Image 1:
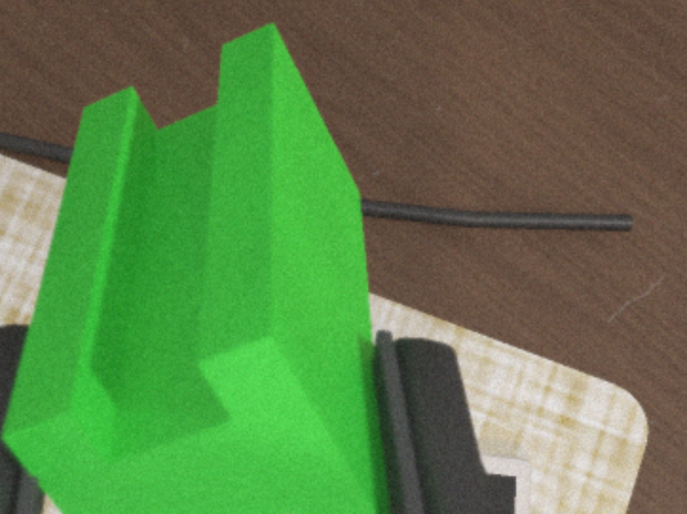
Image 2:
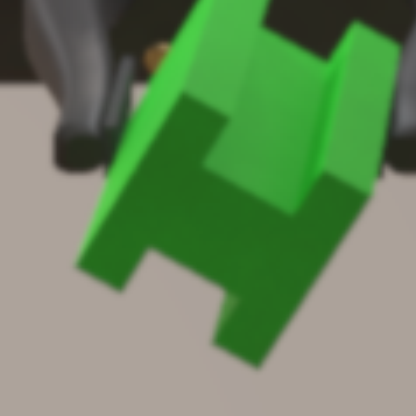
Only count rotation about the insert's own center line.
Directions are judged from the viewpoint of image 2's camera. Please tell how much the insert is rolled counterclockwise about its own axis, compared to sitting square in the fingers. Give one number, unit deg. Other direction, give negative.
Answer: -29.5
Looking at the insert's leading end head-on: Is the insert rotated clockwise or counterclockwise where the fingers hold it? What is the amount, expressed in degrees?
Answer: Clockwise, 29.5°
